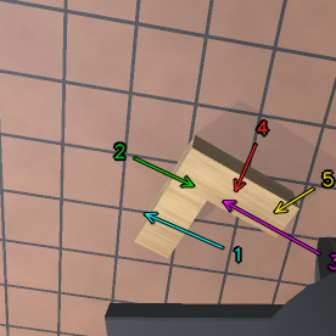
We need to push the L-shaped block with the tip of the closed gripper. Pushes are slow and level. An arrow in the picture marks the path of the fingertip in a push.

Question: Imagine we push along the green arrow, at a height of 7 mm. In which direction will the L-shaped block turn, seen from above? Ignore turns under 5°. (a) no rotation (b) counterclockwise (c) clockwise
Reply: a
